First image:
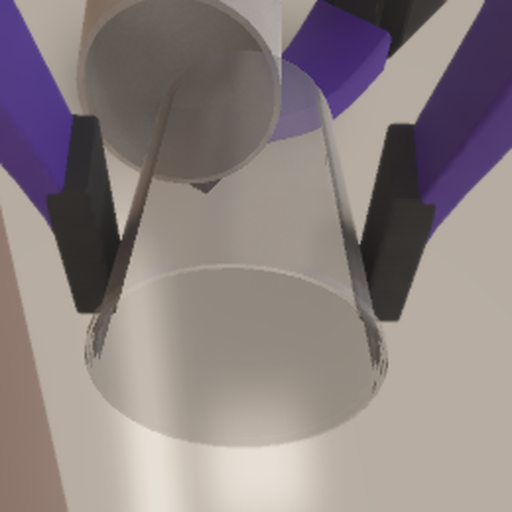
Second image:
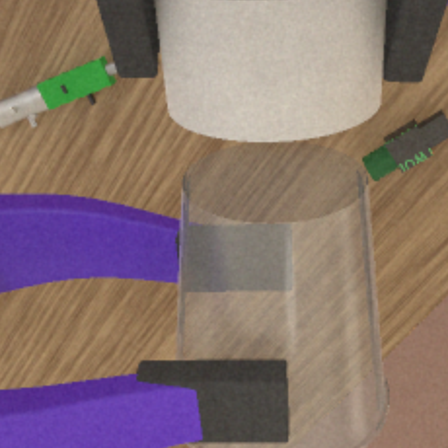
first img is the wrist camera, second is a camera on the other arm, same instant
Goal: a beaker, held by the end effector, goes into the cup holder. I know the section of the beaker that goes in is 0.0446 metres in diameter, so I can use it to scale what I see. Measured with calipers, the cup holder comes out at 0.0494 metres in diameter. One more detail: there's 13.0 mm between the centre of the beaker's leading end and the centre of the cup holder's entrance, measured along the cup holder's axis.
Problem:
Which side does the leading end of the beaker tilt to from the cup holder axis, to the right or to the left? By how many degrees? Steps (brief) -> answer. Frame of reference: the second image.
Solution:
Leading end at (274, 178)
50 mm back along its center line: (278, 340)
If it were straight, that would be at (280, 341)
The difference has a component of 2.4 px to the left
At about 3.54 px/mm, that's 2.4 / 3.54 = 0.7 mm
Its back end leans asin(0.7 / 50) = 1° that way, so its leading end points to the right
Final answer: right, 1 degree
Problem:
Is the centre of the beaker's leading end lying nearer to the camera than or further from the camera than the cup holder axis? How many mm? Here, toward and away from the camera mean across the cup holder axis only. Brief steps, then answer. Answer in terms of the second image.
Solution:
The second image: leading end at (274, 178), cup holder at (274, 100)
The first image: leading end at (244, 139), cup holder at (179, 99)
Let g be the gap along the axis, d the offset away from the second image's camera, and s the offset to the right in the second image
s ≈ -0.5 mm
In the second image it looks 17.9 mm out along the axis: 0.94 g - 0.33 d = 17.9
In the first image it looks 17.0 mm across the axis (right is positive): -1.0 d + 0.08 s = 17.0
Solving: g = 13.1 mm, d = -17.0 mm
Final answer: nearer, 17.0 mm
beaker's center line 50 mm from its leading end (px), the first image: (238, 298)
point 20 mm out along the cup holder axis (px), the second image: (276, 174)
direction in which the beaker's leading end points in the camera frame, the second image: [-0.02, -0.80, -0.60]
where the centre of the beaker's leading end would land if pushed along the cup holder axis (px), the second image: (272, 126)
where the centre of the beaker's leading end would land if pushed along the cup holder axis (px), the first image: (245, 102)
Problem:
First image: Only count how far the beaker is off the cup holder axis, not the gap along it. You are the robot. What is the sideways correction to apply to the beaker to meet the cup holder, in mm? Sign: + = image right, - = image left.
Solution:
-17.0 mm
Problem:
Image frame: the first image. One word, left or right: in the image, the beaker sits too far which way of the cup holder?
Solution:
right
